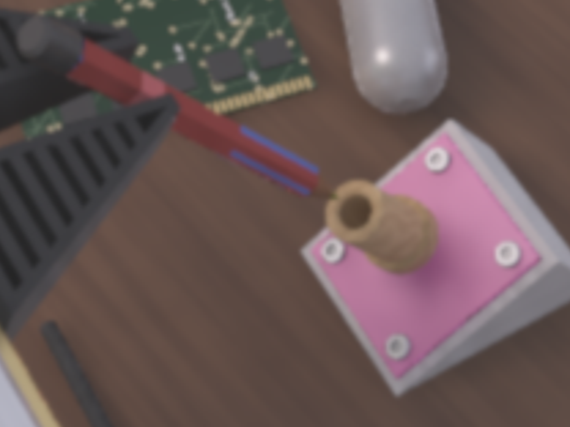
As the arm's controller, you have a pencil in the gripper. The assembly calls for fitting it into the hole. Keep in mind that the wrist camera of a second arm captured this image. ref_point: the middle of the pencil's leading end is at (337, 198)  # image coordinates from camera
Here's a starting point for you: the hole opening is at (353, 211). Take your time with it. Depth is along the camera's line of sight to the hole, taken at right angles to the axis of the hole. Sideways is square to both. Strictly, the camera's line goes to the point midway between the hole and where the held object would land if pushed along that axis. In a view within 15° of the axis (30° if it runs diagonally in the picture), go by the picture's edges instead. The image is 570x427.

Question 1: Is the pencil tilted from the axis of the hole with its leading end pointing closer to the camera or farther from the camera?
closer

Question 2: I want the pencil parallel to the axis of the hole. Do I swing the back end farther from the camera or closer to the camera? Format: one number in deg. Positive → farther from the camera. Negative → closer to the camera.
-7

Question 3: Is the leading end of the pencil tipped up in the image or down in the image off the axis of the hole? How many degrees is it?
0°

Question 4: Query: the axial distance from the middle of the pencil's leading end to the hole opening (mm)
10.1 mm

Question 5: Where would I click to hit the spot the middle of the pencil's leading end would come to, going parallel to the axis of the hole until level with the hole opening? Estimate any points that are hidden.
(357, 208)

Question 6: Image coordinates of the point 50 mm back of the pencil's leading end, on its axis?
(200, 124)

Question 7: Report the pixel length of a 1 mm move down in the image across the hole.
4.3

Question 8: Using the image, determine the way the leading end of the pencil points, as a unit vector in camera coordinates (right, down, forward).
[0.55, 0.29, 0.79]

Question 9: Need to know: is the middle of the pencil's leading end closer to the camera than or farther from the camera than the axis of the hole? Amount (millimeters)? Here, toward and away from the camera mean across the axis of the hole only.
closer, 0.5 mm

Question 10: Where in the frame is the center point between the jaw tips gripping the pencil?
(147, 84)

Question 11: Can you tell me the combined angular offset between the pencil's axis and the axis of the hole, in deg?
7°
